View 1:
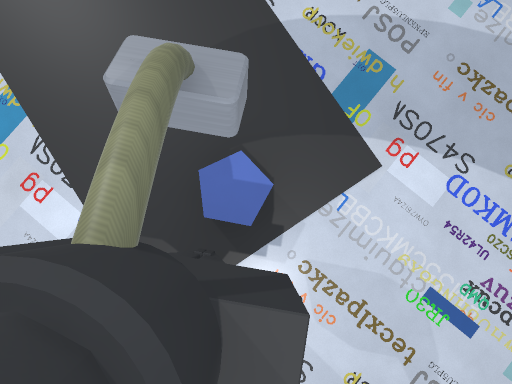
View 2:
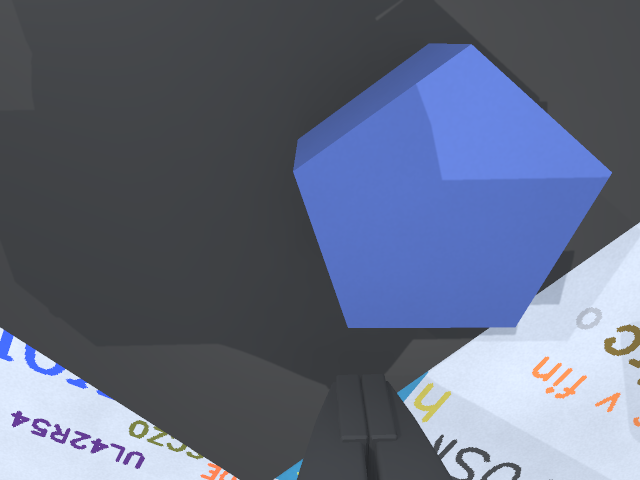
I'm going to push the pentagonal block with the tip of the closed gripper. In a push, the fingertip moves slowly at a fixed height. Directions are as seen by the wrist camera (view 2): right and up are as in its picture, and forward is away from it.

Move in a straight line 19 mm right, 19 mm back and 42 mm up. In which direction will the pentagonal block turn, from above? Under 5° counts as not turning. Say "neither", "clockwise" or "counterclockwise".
counterclockwise
